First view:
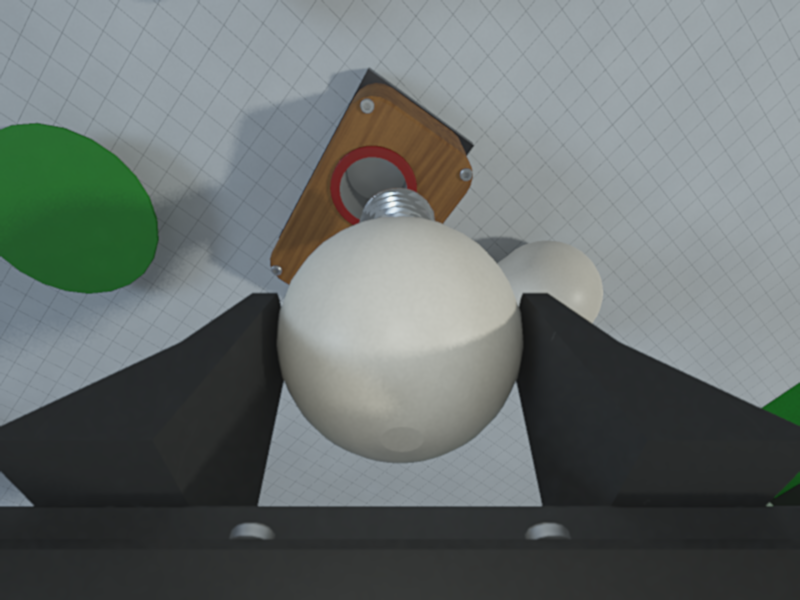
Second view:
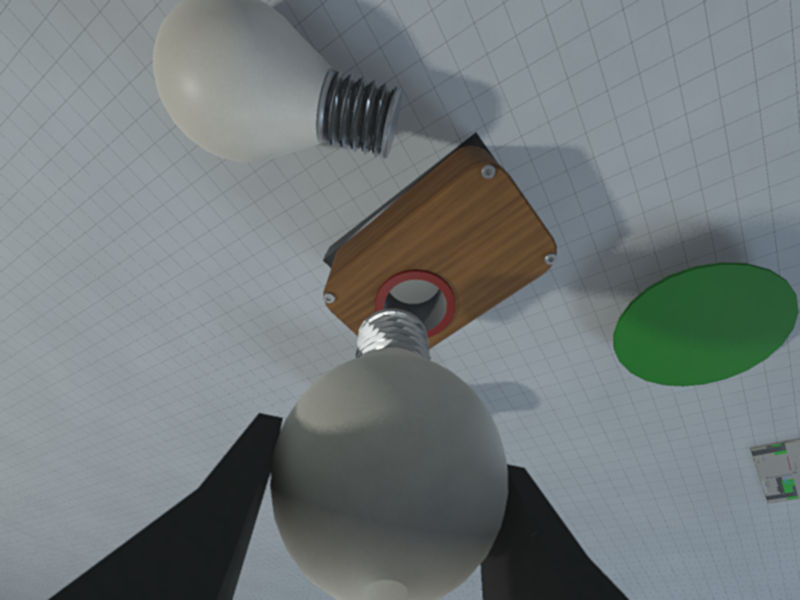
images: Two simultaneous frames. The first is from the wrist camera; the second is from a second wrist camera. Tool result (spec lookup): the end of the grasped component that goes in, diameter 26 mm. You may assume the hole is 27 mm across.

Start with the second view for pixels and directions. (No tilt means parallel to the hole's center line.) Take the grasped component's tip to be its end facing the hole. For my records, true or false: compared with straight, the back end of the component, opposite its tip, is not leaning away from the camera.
True

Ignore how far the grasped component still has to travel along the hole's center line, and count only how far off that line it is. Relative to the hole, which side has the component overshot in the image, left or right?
Left

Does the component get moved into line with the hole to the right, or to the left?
right

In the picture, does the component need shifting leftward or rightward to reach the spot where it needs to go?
It needs shifting rightward.

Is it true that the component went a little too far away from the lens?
No

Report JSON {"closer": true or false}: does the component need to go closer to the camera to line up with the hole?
{"closer": false}
